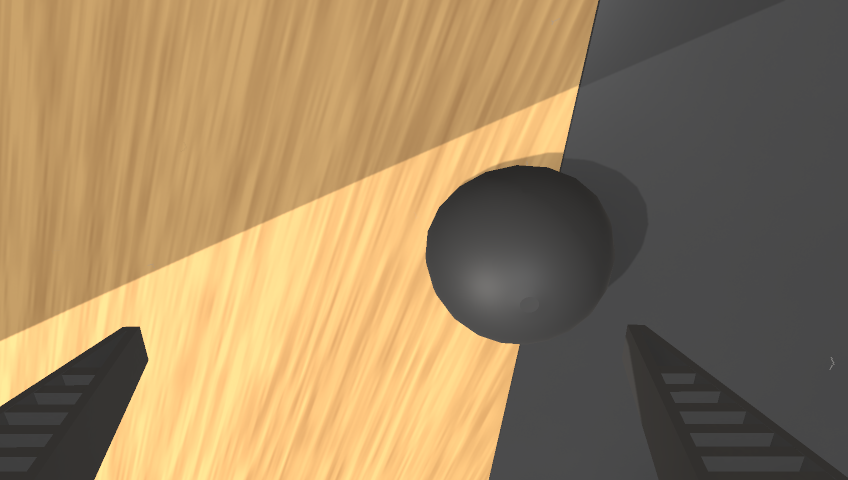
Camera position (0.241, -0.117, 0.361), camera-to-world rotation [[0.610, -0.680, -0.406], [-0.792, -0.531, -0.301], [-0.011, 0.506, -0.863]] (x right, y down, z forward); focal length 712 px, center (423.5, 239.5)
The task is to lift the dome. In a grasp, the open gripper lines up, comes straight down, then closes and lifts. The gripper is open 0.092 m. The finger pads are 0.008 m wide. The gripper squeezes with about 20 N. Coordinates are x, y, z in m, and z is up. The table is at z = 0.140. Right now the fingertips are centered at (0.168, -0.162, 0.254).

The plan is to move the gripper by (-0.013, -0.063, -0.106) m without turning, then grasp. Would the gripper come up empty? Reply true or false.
false
